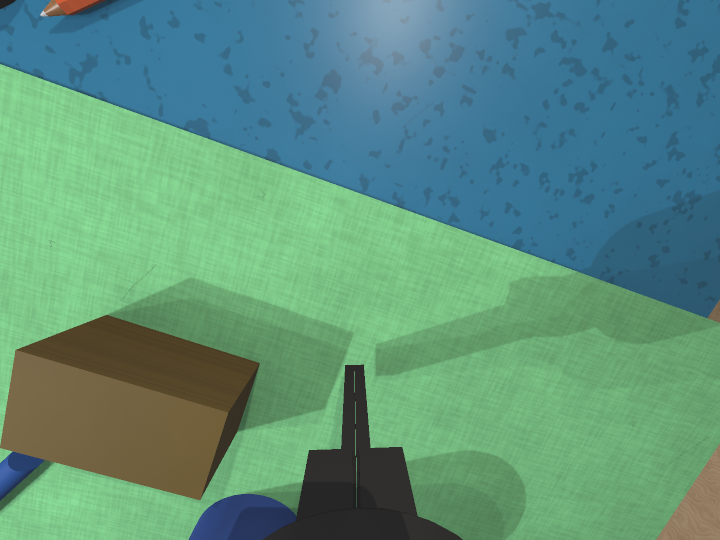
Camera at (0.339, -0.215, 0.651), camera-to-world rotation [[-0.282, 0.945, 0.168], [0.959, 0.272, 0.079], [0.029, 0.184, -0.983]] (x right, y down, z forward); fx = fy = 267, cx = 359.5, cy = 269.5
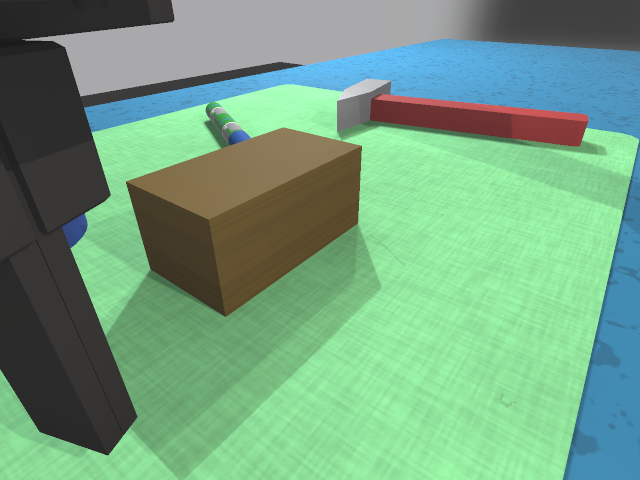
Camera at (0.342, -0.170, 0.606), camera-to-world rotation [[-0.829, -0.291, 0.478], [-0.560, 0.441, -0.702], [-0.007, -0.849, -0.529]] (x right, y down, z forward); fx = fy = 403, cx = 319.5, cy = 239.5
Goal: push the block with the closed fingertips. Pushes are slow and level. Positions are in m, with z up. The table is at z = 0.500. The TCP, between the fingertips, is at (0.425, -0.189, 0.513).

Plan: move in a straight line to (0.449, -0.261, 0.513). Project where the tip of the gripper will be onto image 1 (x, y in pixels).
(219, 388)

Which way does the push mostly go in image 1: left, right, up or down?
left

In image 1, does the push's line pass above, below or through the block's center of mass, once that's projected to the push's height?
Through it

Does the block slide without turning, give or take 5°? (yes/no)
yes
